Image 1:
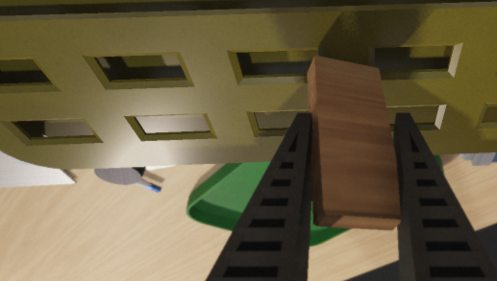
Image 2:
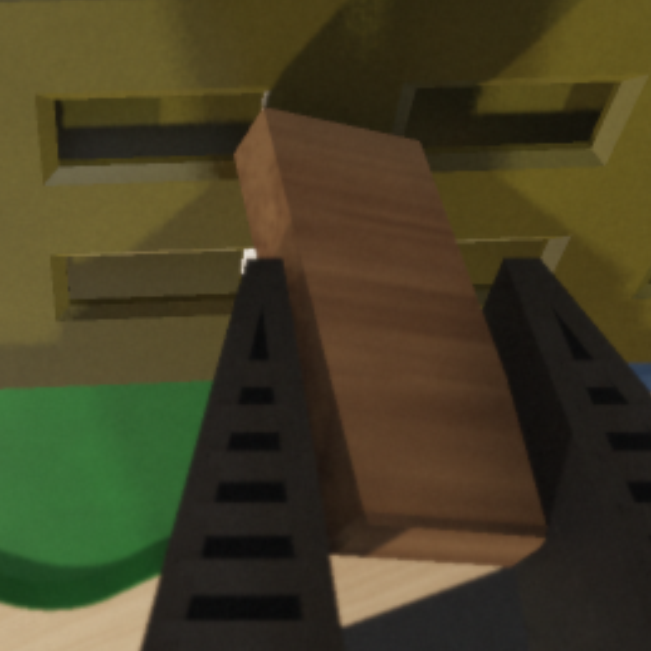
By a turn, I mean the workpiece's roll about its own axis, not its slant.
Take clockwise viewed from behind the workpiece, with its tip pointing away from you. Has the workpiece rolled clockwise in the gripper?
yes
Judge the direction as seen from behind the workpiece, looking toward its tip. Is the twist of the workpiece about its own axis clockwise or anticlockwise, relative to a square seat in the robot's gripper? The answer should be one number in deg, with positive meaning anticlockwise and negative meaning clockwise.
-21
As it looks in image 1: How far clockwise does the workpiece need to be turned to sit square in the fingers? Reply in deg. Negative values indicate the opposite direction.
-21
